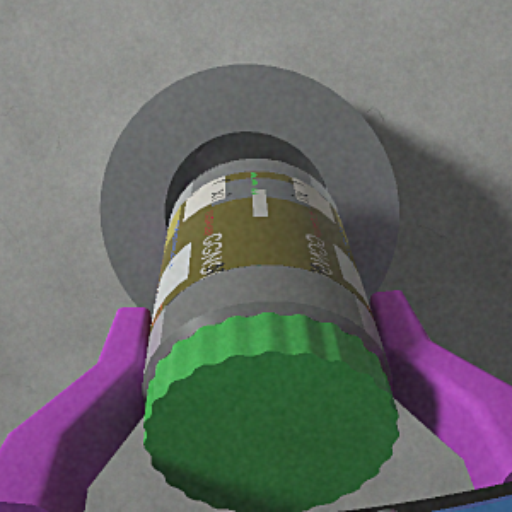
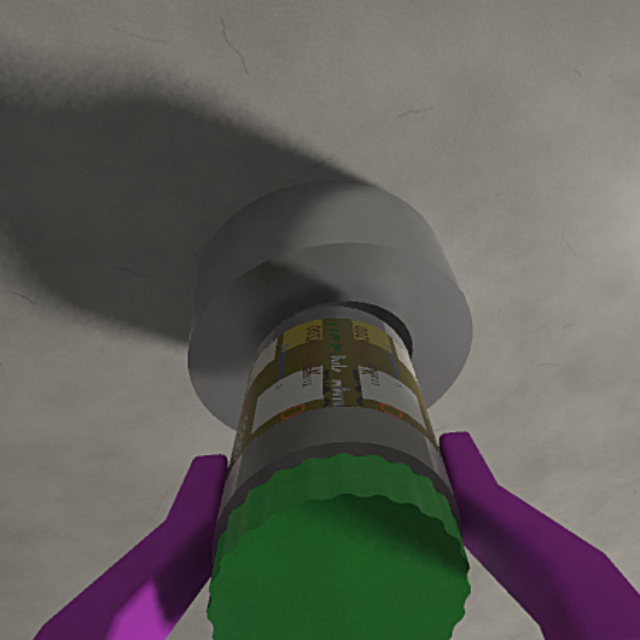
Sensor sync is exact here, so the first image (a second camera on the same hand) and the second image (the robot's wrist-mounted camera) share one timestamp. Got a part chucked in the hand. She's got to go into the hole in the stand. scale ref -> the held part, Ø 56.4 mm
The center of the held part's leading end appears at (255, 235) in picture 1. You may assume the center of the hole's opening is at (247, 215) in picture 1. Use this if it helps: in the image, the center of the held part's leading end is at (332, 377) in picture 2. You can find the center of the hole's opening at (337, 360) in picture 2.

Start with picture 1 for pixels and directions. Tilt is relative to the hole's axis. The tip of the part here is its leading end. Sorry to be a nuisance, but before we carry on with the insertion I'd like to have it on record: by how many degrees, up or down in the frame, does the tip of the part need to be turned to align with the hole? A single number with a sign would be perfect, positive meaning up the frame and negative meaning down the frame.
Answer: -18.0°
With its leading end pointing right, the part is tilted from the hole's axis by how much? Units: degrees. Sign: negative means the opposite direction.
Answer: -5.0
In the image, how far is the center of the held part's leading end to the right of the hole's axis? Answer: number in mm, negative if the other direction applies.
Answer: 3
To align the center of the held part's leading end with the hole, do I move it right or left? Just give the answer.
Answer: left
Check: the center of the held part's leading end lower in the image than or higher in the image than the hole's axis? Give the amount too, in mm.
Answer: 4 mm lower
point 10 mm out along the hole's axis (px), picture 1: (244, 220)
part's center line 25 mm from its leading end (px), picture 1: (258, 277)
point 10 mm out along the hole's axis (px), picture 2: (340, 380)
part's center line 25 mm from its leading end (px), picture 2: (334, 418)
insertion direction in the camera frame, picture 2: [-0.21, -0.58, 0.79]
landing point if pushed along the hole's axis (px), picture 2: (328, 353)
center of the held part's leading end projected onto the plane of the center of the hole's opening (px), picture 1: (257, 227)
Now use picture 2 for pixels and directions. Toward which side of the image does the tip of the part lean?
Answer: Right
